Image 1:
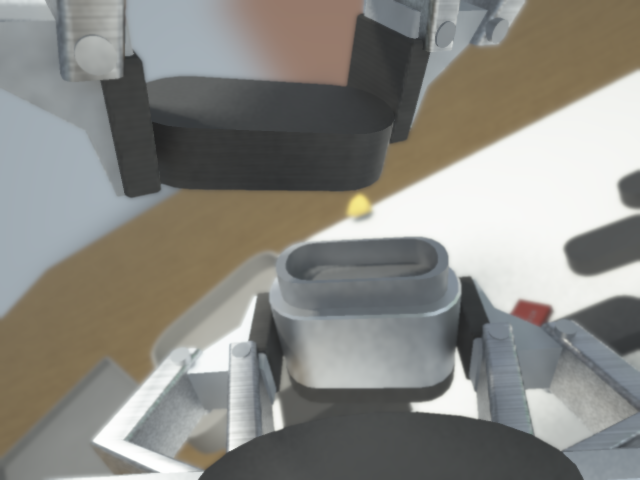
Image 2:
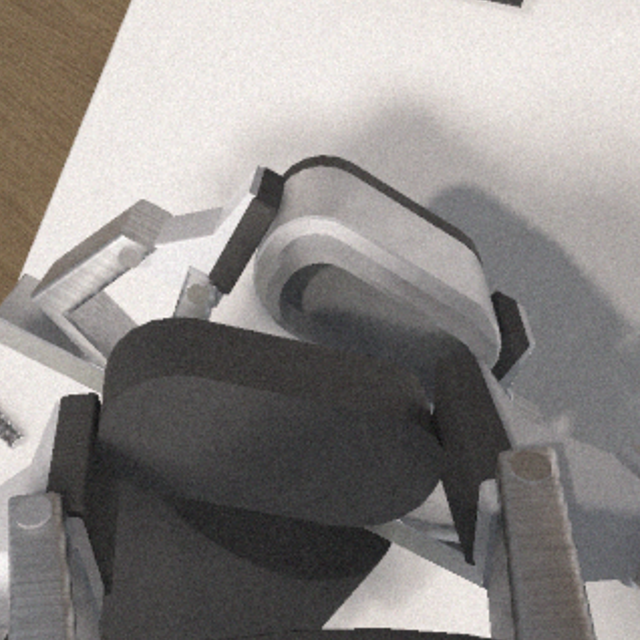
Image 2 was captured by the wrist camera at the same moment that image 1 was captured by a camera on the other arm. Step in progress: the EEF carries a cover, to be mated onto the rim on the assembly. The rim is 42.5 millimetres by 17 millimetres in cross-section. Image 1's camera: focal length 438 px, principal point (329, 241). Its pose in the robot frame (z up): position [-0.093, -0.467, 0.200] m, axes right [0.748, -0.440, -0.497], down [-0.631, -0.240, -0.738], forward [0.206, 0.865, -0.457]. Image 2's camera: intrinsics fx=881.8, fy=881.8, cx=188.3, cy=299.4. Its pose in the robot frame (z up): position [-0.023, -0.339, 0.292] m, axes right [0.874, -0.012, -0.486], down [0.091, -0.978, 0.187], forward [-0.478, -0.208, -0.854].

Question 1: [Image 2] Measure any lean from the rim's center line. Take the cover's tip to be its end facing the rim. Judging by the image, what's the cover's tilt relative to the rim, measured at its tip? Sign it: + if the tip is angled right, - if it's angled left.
-10°

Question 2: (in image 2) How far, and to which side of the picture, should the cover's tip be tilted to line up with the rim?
10° to the right

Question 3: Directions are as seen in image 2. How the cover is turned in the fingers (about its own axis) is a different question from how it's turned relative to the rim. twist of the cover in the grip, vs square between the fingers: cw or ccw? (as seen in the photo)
cw

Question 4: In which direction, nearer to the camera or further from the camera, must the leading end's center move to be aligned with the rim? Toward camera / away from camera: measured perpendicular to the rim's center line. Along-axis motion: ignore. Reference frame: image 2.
further

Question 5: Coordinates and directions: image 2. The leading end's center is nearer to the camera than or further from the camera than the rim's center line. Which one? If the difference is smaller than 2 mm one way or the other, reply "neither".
nearer

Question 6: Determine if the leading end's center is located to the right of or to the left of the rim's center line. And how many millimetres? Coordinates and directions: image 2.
left, 17 mm

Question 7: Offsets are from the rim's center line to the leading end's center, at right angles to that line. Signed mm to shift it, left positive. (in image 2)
-17 mm

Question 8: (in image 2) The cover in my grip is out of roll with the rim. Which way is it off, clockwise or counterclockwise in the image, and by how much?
Counterclockwise, by 13°.

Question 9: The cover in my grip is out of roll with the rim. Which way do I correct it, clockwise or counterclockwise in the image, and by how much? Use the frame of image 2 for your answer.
Clockwise, by 13°.

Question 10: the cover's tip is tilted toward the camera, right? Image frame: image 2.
yes

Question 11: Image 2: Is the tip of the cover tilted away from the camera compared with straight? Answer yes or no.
no
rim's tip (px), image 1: (360, 258)
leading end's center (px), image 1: (266, 160)
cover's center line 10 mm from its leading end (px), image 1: (268, 114)
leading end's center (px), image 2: (266, 395)
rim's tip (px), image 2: (376, 335)
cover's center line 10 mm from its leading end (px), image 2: (271, 445)
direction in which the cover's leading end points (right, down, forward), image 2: [0.00, -0.60, 0.80]
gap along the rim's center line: 30 mm
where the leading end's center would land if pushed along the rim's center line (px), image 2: (282, 302)
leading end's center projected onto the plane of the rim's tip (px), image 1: (290, 271)
